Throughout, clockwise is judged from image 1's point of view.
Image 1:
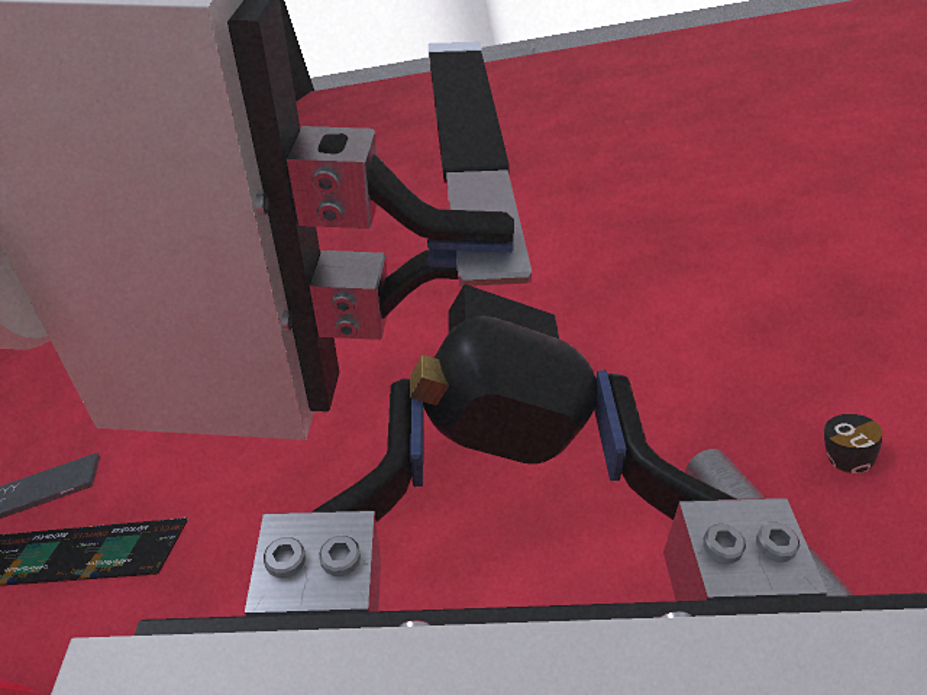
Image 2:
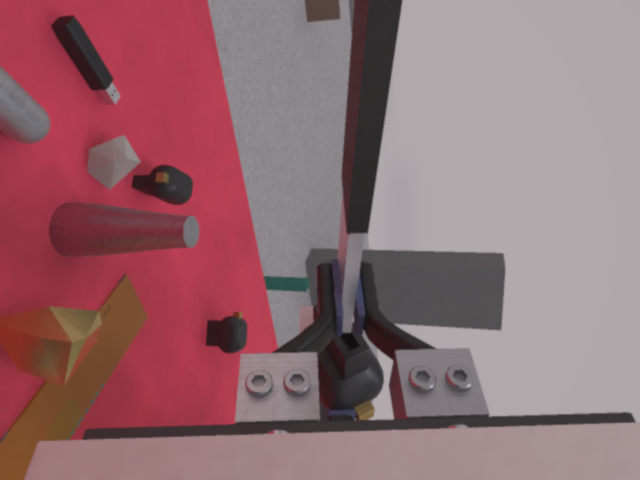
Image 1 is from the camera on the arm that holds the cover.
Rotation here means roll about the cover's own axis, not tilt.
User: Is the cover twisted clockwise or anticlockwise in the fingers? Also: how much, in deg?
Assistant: 25° clockwise
